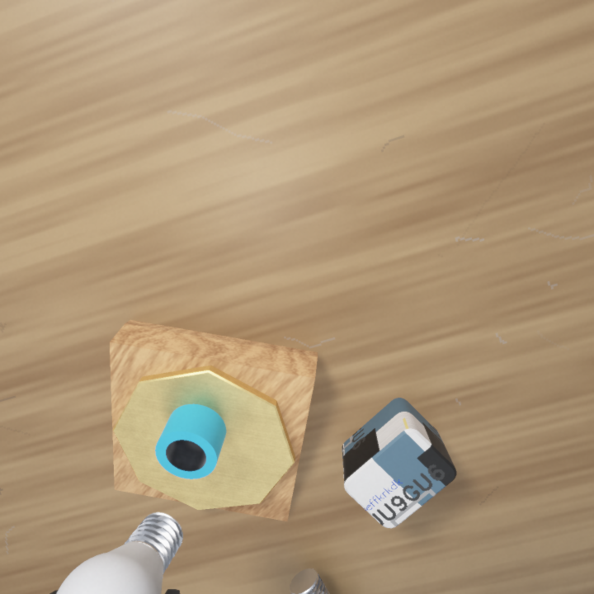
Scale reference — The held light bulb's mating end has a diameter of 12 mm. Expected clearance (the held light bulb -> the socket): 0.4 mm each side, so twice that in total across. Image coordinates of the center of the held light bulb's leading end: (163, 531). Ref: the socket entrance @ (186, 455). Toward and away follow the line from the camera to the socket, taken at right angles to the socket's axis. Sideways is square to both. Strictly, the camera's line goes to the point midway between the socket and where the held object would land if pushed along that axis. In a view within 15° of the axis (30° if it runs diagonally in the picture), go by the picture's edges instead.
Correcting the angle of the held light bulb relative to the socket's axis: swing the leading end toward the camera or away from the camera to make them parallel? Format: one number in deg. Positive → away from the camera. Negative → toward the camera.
-10.9
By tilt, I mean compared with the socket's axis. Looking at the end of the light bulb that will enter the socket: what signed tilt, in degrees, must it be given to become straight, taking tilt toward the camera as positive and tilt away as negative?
10.9°
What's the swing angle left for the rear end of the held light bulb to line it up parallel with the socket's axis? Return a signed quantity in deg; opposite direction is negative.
-10.8
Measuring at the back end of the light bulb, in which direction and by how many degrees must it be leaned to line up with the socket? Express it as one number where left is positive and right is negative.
-10.8°
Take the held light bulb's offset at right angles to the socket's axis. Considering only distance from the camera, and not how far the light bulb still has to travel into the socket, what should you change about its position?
Move it farther from the camera
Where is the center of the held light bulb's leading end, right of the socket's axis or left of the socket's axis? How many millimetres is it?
2 mm right
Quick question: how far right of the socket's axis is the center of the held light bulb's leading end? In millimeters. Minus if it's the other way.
2
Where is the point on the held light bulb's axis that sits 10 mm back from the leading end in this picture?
(144, 558)
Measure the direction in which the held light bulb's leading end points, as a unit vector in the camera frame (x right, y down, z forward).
[0.20, -0.20, 0.96]
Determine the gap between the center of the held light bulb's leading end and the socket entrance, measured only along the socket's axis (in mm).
28
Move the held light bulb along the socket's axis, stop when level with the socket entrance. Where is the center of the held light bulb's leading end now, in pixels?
(192, 454)
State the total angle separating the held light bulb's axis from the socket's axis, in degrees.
15.3
